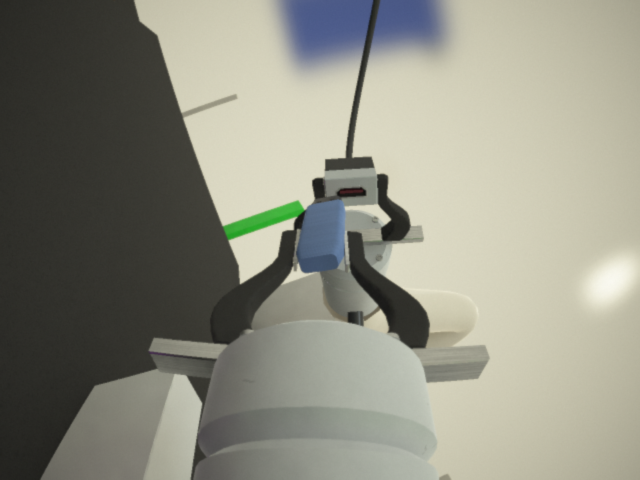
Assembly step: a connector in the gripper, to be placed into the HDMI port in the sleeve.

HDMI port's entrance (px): (351, 192)
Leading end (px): (327, 201)
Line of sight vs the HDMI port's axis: 27.3°
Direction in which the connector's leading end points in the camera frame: [0.07, -0.52, 0.85]
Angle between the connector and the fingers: 4.8°
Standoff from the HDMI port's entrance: 7 mm
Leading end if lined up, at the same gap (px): (352, 199)
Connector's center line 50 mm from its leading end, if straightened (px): (325, 268)
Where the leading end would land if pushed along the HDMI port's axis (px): (327, 194)

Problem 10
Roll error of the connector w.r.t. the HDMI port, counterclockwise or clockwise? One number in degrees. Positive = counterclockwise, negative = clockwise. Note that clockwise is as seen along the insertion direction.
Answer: +9.0

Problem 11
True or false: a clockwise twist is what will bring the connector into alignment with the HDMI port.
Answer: True

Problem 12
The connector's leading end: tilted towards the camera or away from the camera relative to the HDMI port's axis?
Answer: Away

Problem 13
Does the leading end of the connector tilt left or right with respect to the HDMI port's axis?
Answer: Right

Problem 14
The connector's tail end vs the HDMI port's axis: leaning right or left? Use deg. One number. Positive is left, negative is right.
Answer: +2.7

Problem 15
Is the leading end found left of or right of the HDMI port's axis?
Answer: Left
